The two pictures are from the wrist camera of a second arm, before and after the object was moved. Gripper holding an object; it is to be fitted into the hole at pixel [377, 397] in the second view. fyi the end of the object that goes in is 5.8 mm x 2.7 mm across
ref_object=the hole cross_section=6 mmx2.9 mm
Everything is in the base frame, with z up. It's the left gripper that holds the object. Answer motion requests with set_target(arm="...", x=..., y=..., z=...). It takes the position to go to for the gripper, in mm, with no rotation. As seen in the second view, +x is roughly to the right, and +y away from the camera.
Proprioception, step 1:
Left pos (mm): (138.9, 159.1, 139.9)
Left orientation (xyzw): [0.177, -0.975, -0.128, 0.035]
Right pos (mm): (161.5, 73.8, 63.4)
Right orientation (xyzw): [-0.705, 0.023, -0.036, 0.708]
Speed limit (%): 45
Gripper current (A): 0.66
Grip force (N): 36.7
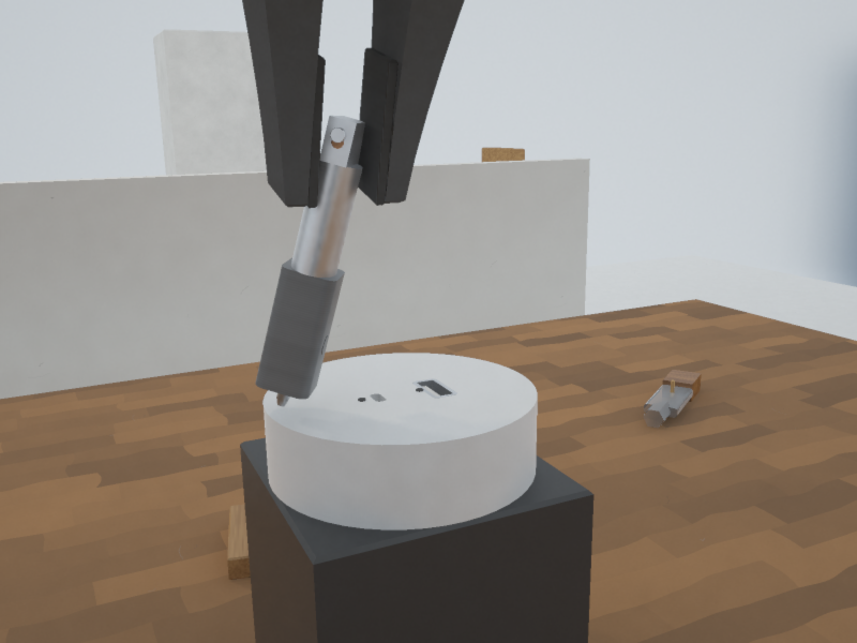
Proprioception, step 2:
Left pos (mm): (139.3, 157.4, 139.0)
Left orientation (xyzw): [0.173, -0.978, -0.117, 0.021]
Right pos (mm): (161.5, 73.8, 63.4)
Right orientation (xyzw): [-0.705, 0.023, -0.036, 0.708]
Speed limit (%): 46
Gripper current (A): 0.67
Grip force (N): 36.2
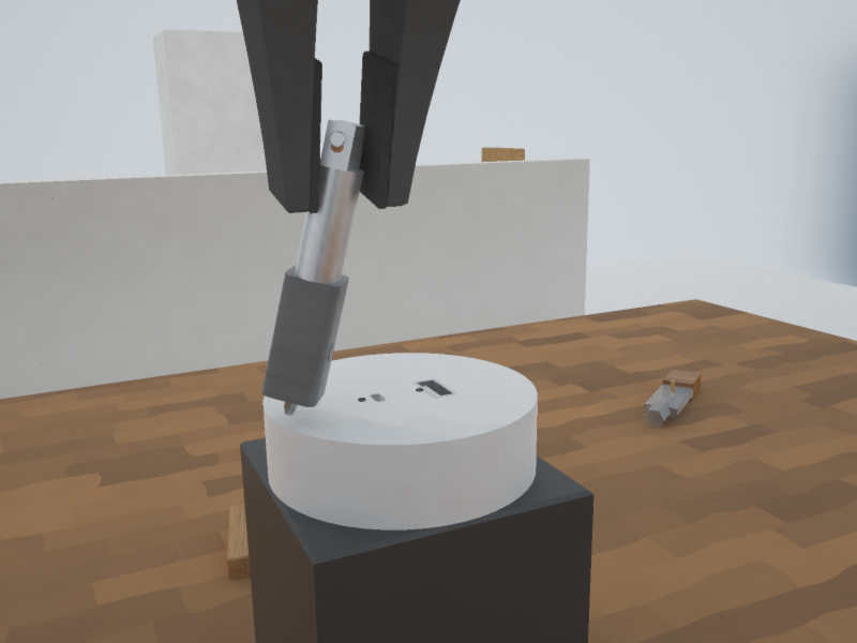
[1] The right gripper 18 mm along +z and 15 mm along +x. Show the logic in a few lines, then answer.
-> Now at (161.5, 73.8, 63.4)
Move by (15.0, 0.0, 18.0)
x: 161.5 + 15.0 = 176.5
y: 73.8 + 0.0 = 73.8
z: 63.4 + 18.0 = 81.4
Final answer: set_target(arm="right", x=176.5, y=73.8, z=81.4)

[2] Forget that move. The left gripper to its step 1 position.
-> set_target(arm="left", x=138.9, y=159.1, z=139.9)

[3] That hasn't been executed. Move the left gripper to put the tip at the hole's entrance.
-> set_target(arm="left", x=160.1, y=169.2, z=137.4)

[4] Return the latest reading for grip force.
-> 36.2 N
